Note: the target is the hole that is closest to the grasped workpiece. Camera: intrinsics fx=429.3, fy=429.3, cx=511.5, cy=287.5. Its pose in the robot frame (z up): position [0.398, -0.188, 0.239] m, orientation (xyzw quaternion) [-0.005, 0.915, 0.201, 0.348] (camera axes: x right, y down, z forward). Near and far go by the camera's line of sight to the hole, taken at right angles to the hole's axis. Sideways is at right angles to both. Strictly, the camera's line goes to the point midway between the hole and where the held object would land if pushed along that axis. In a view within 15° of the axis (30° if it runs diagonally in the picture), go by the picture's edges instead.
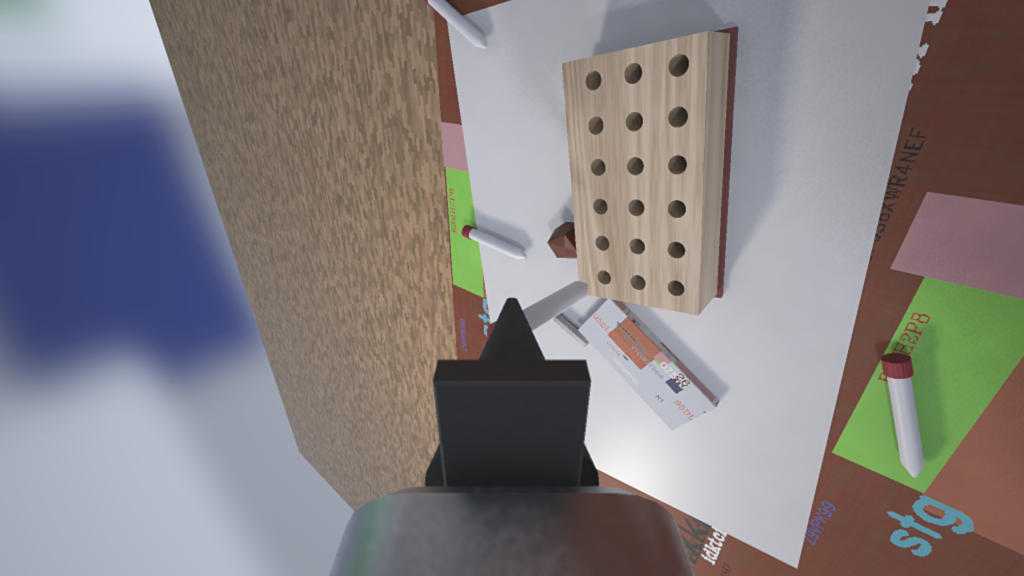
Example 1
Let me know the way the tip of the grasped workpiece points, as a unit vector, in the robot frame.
[0.09, 0.11, -0.99]

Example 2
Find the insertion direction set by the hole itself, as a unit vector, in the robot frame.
[0.00, 0.00, -1.00]

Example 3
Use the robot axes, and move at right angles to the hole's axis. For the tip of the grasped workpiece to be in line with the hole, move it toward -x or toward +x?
+x

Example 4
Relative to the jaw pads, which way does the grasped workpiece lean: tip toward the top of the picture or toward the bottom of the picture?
down

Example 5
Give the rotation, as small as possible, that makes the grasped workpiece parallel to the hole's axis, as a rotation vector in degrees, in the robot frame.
[-6, 5, 0]

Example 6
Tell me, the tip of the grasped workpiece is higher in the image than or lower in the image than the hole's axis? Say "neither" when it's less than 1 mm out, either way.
lower

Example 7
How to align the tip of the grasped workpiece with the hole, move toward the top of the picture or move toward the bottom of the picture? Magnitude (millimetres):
up, 2.0 mm

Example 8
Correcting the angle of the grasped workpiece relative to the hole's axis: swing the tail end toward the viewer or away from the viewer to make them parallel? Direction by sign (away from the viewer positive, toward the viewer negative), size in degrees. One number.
+7.8

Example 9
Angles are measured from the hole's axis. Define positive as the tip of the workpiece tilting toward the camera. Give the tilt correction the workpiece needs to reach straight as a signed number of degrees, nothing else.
7.8
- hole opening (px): (637, 246)
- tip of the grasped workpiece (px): (586, 285)
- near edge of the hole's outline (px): (643, 242)
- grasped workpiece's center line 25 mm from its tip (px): (563, 299)
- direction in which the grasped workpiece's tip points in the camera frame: [0.58, -0.27, 0.77]
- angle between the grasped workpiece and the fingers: 36.6°
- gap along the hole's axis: 64.2 mm
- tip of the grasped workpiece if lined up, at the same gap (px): (583, 282)
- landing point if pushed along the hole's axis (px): (640, 248)
